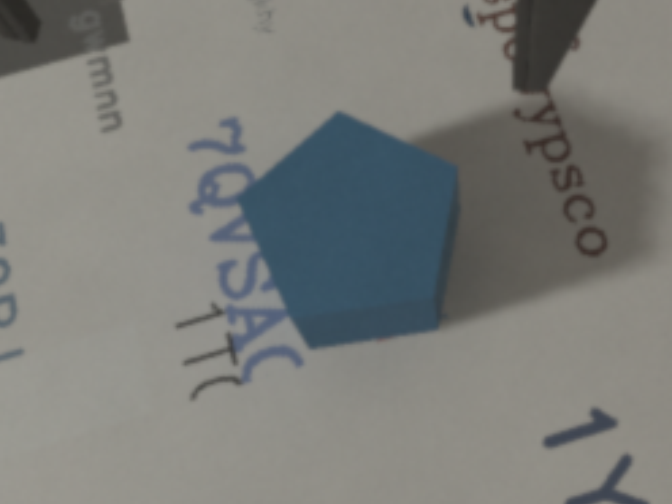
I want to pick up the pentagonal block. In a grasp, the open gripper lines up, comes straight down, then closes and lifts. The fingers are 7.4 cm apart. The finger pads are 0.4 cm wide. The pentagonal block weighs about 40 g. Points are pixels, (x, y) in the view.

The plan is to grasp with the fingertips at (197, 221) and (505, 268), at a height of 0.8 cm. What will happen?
It's held firmly, and lifts cleanly.
